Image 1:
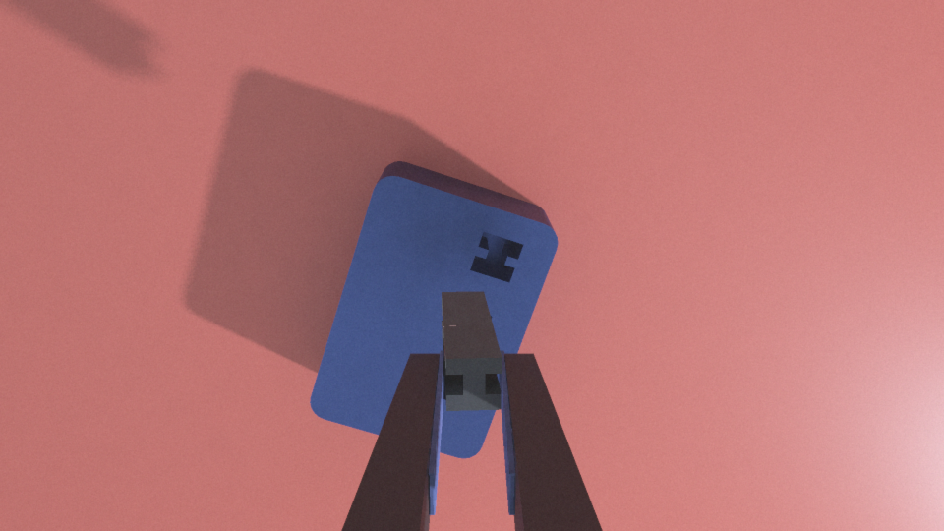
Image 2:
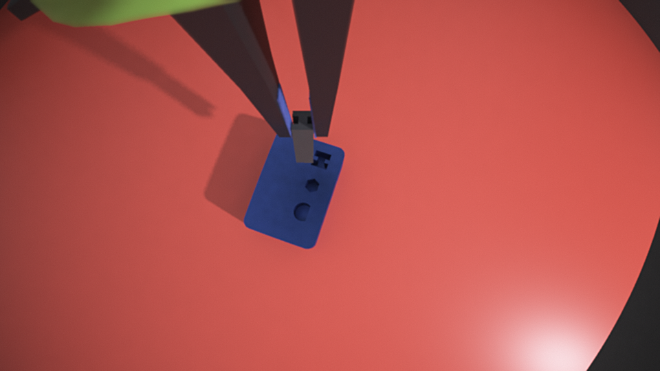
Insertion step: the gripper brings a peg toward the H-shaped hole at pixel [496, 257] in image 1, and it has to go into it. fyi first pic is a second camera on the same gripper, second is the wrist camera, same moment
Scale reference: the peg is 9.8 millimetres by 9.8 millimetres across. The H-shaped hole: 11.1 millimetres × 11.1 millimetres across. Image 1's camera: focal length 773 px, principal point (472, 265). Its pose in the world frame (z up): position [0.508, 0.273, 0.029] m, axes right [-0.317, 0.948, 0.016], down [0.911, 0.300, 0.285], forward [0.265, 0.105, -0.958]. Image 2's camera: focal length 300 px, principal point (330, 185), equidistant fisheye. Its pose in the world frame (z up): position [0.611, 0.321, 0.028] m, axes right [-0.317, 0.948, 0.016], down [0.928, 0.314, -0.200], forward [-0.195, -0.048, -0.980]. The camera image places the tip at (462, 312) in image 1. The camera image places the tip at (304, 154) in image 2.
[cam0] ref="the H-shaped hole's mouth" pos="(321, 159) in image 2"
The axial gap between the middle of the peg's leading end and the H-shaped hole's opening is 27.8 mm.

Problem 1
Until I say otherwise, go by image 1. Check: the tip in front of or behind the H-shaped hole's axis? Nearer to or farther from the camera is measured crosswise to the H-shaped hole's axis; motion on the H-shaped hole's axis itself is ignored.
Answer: Behind
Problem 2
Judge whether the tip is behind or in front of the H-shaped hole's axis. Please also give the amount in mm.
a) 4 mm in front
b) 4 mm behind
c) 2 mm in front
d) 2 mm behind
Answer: b
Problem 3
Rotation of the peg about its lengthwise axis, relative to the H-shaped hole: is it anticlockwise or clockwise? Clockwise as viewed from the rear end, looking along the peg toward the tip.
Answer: Anticlockwise
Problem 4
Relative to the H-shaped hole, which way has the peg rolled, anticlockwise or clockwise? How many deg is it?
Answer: 19 deg anticlockwise
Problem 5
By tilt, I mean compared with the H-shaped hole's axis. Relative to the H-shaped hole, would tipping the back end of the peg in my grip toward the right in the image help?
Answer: No
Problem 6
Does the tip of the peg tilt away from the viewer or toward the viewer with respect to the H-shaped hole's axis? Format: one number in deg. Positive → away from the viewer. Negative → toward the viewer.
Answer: 3
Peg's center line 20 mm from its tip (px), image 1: (467, 340)
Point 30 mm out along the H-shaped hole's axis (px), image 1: (502, 293)
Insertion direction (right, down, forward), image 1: [-0.02, -0.28, 0.96]
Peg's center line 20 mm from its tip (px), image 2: (304, 141)
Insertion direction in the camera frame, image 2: [-0.02, 0.20, 0.98]
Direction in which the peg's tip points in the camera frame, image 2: [-0.06, 0.26, 0.97]
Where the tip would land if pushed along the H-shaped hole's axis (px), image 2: (307, 167)
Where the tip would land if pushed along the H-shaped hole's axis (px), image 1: (462, 276)
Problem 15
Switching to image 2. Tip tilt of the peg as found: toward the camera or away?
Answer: As found, the tip is tilted 3° toward the camera.
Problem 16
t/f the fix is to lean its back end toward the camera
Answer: true
